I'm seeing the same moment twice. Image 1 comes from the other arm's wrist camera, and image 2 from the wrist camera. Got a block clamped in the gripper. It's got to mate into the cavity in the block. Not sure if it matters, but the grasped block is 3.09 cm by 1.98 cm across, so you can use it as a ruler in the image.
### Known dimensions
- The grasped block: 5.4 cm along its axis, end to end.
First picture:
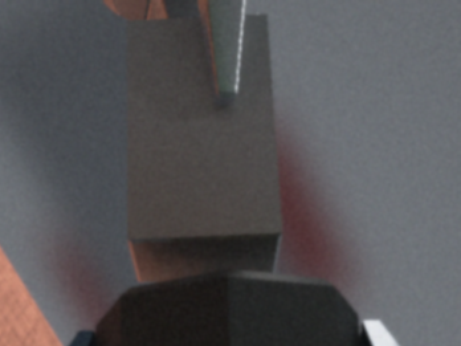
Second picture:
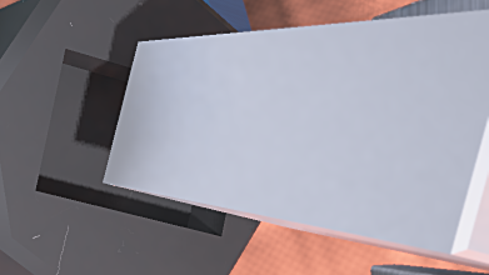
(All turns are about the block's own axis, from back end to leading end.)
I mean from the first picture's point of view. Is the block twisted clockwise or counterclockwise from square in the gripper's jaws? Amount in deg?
14° counterclockwise
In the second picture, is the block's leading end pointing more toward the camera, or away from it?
away
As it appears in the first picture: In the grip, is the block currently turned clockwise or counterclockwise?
counterclockwise
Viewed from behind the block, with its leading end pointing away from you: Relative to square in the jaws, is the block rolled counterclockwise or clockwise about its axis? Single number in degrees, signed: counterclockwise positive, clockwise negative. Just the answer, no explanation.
-14
